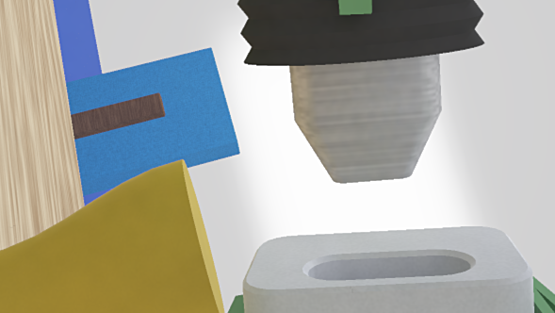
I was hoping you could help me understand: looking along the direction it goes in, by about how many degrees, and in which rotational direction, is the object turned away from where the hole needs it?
3° counterclockwise
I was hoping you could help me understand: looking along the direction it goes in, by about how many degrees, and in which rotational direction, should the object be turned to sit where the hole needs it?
3° clockwise
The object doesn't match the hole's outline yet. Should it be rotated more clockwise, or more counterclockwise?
It should be rotated more clockwise.
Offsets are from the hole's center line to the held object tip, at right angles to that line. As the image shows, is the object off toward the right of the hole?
No
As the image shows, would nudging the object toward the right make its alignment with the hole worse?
No
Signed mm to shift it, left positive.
-2.2 mm
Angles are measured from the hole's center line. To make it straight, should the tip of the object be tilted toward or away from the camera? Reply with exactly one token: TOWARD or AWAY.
TOWARD
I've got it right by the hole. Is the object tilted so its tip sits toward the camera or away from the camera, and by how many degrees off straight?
Tip away from the camera, 6°
